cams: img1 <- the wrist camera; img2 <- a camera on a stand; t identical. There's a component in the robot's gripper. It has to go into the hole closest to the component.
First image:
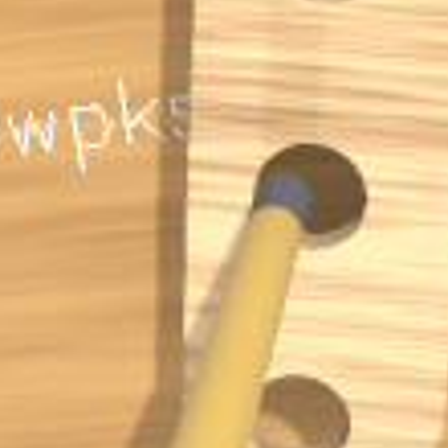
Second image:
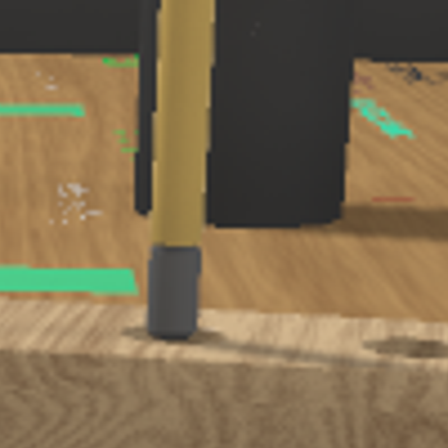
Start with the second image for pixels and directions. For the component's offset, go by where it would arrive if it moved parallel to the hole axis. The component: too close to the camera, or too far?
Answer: Too close
